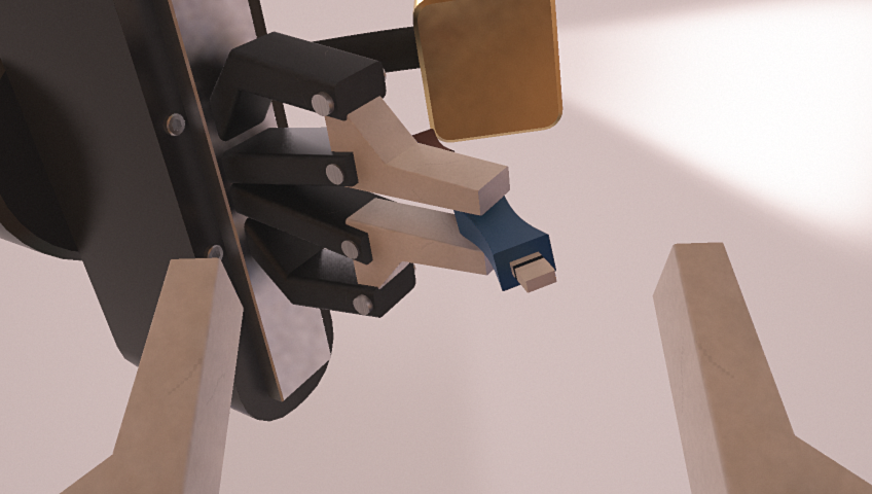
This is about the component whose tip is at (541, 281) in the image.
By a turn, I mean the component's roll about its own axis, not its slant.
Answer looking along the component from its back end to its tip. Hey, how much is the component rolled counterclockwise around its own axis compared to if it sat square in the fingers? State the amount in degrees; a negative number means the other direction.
-7.1
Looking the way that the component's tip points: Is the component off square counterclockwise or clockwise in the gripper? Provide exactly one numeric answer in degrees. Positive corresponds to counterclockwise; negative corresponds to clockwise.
-7.1
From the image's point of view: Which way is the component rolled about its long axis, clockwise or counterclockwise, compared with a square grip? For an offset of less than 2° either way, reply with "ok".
counterclockwise
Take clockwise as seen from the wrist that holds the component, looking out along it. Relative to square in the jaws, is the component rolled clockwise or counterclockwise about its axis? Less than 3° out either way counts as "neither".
clockwise
